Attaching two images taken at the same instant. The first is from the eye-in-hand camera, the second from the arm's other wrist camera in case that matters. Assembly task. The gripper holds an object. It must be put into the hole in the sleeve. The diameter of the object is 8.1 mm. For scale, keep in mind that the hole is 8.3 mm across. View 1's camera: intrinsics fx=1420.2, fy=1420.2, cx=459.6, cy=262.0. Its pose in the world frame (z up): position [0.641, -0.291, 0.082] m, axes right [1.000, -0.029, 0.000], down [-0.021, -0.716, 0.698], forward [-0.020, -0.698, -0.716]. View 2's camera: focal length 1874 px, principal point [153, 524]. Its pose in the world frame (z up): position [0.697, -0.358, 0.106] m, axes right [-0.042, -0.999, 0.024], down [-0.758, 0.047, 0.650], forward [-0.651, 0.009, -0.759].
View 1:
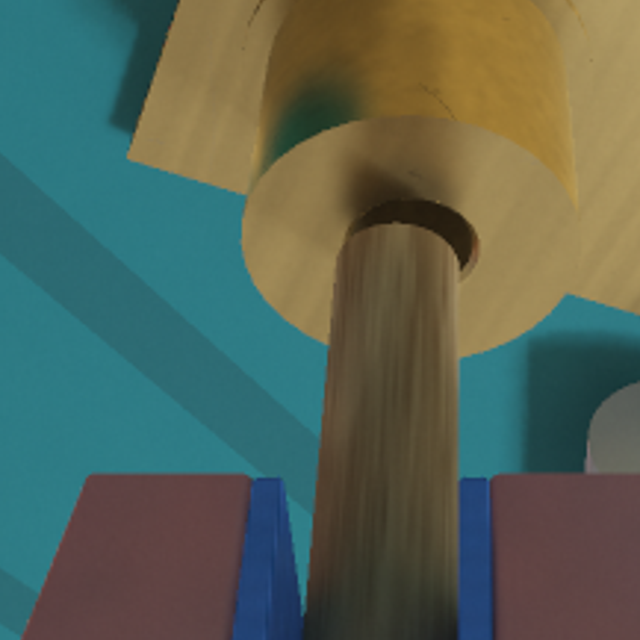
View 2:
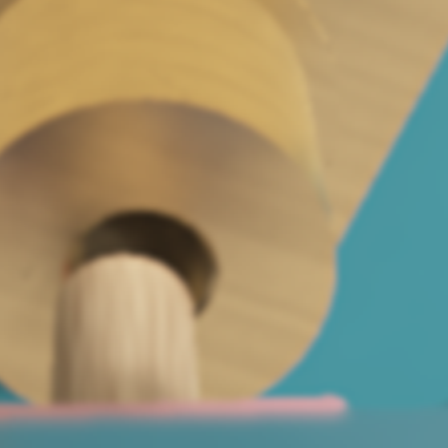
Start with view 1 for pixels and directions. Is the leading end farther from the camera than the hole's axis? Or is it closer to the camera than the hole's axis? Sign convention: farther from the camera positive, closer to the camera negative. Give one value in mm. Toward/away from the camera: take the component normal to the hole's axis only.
-1
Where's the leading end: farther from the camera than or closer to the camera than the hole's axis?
Closer
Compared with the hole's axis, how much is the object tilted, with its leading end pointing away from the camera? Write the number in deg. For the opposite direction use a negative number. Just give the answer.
0.0
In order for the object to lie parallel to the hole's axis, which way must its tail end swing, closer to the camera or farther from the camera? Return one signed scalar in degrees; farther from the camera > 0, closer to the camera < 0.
0.0
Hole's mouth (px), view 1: [411, 249]
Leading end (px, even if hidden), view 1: [397, 256]
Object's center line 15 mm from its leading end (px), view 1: [389, 434]
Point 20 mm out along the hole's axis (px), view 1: [403, 489]
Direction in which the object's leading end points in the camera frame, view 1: [0.00, -0.70, 0.72]
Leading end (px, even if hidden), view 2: [122, 305]
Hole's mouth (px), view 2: [141, 274]
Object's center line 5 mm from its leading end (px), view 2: [123, 354]
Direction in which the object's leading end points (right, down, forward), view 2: [-0.02, -0.65, 0.76]
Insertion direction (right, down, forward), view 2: [-0.02, -0.65, 0.76]
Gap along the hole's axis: 2 mm
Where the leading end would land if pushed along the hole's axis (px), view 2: [122, 287]
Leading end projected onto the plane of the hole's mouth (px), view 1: [398, 236]
